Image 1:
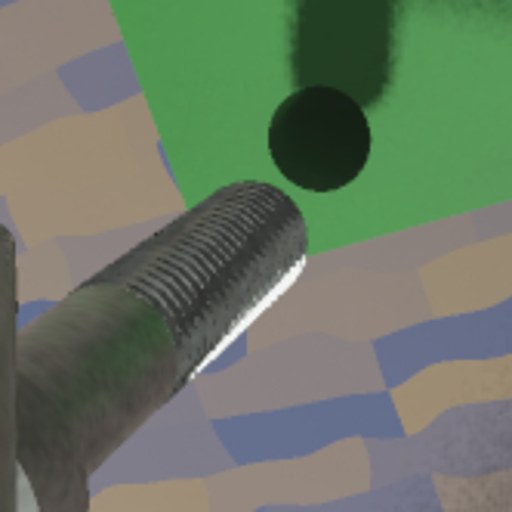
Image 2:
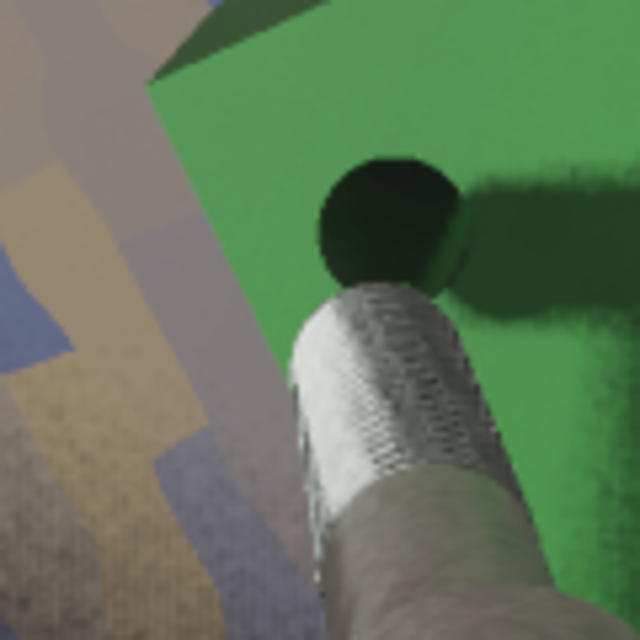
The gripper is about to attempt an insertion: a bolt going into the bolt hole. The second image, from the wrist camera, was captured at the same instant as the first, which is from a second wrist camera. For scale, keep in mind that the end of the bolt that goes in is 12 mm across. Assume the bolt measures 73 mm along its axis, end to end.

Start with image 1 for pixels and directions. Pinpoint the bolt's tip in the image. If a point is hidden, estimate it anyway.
[252, 238]
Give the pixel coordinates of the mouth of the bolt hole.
[318, 140]
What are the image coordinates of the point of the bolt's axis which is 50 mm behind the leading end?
[51, 403]
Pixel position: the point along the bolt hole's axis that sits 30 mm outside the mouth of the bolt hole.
[232, 232]
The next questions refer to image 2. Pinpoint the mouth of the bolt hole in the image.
[395, 232]
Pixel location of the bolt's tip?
[377, 365]
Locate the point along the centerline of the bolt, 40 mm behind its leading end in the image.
[434, 580]
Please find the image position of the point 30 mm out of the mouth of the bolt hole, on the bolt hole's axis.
[376, 327]
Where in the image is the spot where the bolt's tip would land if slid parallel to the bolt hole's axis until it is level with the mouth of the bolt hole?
[396, 262]
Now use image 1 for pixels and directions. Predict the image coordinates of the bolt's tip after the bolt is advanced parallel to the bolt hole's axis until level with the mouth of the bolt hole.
[338, 142]
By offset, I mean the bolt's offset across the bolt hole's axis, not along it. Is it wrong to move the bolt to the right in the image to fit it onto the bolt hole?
Yes
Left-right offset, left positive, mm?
-2.4 mm
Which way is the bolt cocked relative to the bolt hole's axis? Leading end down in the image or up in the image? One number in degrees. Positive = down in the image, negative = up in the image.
6.9
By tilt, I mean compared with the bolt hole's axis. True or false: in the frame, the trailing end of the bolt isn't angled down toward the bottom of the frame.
True
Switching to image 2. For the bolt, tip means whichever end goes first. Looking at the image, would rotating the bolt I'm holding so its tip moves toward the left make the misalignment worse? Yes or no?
Yes
